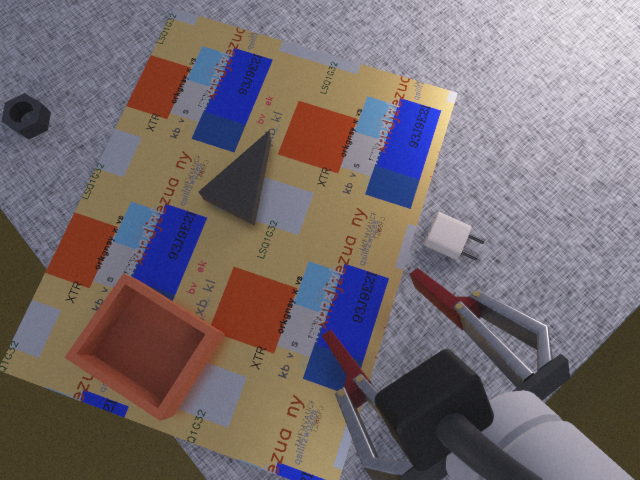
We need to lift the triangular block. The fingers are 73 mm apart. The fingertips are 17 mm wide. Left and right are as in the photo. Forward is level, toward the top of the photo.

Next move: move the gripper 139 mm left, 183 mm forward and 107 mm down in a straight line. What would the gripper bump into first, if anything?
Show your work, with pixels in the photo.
Path of the gripper's tip: (374, 308) to (227, 146)
Height above the table: 115 mm to 9 mm
After 200 mm, a finger hits the triangular block at (224, 199).
Answer: The triangular block
